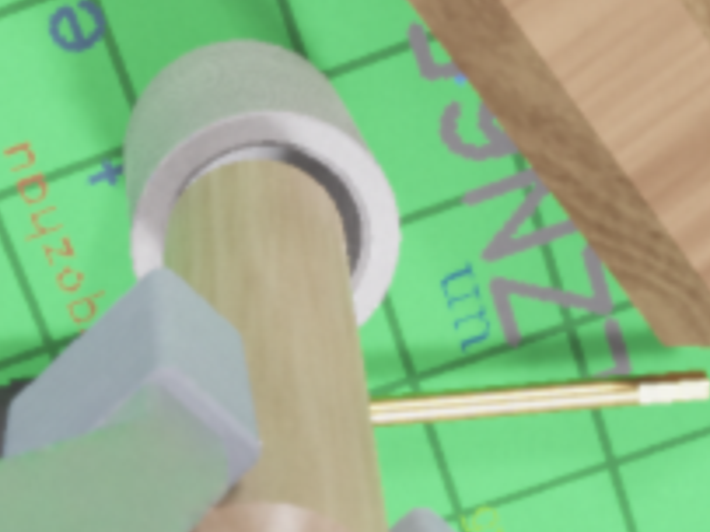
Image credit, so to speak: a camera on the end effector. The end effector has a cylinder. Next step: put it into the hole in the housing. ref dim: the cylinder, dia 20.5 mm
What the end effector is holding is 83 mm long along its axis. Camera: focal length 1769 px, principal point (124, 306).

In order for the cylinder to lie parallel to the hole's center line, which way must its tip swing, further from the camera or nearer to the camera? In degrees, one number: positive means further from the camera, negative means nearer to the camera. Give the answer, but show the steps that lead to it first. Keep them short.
Tip at (254, 238)
50 mm back along its center line: (257, 434)
If it were straight, that would be at (305, 414)
The difference has a component of 6.7 px further from the camera
At about 10.17 px/mm, that's 6.7 / 10.17 = 0.7 mm
Its rear end leans asin(0.7 / 50) = 1° that way, so its tip points nearer to the camera
So: 1
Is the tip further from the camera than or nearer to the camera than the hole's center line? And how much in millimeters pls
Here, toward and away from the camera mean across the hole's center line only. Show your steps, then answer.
Tip at (254, 238), hole at (265, 243)
Gap along the axis ≈ 5.2 mm
Pushed straight in, it lands at (250, 224)
Its miss has a component of 22.8 px nearer to the camera
Scale that way ≈ 7.97 px/mm
Offset = 22.8 / 7.97 = 2.9 mm
So: nearer, 2.9 mm
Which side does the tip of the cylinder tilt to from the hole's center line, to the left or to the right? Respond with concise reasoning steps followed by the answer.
Tip at (254, 238)
50 mm back along its center line: (257, 434)
If it were straight, that would be at (305, 414)
The difference has a component of 51.6 px to the left
At about 11.2 px/mm, that's 51.6 / 11.2 = 4.6 mm
Its rear end leans asin(4.6 / 50) = 5° that way, so its tip points to the right
So: right
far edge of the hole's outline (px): (291, 330)
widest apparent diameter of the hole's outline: 196 px
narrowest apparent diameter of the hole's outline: 184 px
